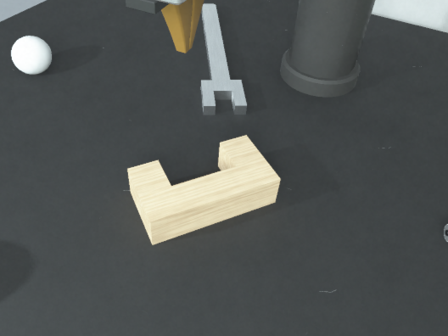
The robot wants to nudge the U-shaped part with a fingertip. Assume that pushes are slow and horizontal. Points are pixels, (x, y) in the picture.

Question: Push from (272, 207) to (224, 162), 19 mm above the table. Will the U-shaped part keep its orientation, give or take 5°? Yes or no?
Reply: No
